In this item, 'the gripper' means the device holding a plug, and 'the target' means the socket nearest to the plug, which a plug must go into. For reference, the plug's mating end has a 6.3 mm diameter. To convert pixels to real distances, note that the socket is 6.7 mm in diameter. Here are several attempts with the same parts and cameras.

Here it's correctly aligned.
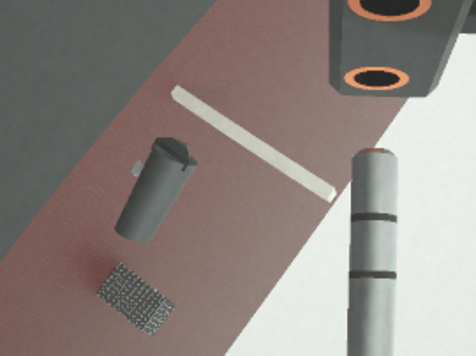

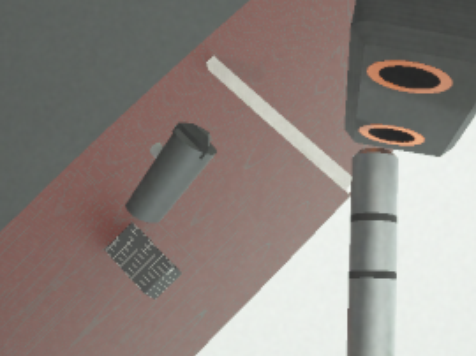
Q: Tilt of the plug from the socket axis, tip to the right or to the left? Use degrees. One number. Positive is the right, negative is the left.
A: -8
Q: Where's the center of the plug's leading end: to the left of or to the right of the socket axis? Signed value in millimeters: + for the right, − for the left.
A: -2
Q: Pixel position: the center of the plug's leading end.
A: (375, 151)
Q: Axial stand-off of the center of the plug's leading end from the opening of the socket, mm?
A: 3 mm

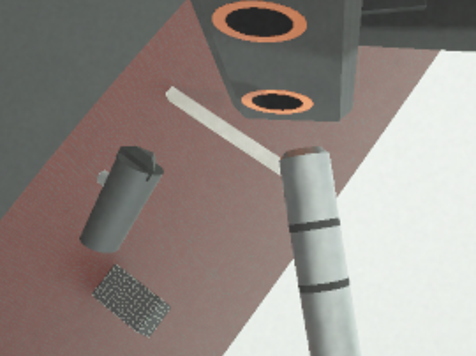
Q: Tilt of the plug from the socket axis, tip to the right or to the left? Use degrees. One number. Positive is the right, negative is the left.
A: -11
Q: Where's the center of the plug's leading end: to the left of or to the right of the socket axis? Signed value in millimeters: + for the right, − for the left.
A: 4
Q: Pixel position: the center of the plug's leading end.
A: (302, 149)
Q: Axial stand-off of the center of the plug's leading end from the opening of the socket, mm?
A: 6 mm

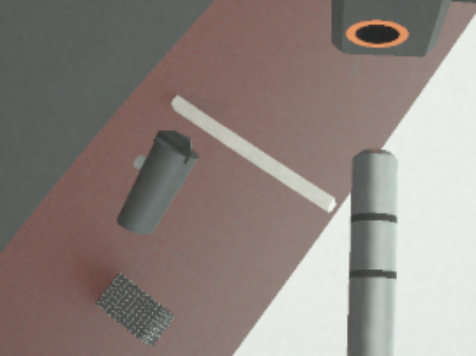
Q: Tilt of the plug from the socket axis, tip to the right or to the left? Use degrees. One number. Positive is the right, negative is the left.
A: 0
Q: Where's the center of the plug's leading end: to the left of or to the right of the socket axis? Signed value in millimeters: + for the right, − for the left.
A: 0
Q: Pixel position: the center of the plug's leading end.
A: (375, 153)
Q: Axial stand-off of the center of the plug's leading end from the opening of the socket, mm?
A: 18 mm

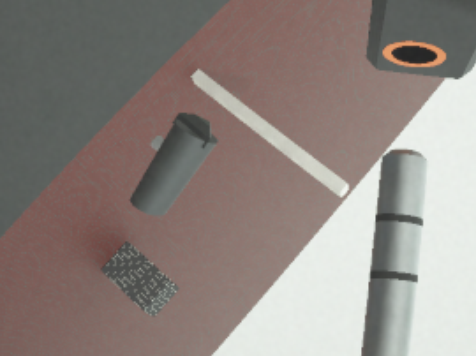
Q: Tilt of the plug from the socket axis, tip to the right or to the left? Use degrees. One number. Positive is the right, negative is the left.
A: 0
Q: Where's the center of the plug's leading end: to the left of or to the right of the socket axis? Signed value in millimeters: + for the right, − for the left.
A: 0
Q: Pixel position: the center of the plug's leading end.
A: (405, 153)
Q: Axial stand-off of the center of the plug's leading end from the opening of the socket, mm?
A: 15 mm

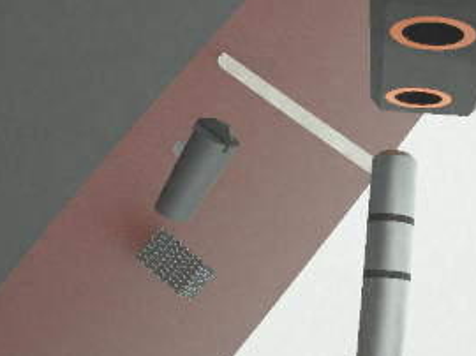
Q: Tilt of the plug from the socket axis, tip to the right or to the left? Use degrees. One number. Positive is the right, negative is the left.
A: 0
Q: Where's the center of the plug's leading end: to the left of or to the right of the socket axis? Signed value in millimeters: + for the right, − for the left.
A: -3
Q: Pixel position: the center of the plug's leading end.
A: (395, 154)
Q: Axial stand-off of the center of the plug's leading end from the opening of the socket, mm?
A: 8 mm

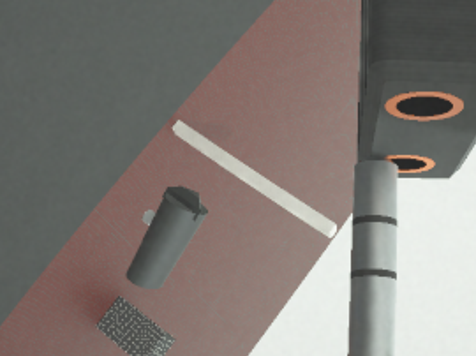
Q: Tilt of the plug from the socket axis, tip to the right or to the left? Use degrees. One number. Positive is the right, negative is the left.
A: 0
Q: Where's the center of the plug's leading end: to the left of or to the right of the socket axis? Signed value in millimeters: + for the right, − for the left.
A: -4
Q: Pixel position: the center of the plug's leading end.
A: (376, 161)
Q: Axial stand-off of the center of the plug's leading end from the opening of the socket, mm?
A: 0 mm

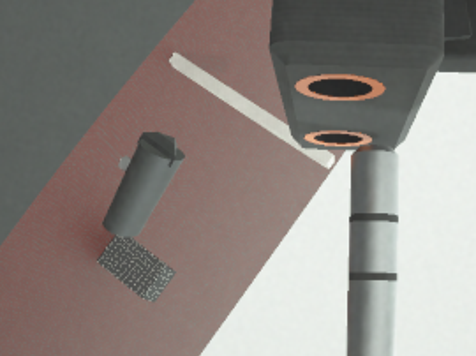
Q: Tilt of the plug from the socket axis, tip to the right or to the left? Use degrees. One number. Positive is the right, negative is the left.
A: 0
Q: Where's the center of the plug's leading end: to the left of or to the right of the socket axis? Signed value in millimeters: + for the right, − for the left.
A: 5
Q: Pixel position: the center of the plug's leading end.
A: (375, 148)
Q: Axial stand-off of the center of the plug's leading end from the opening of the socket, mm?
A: 1 mm
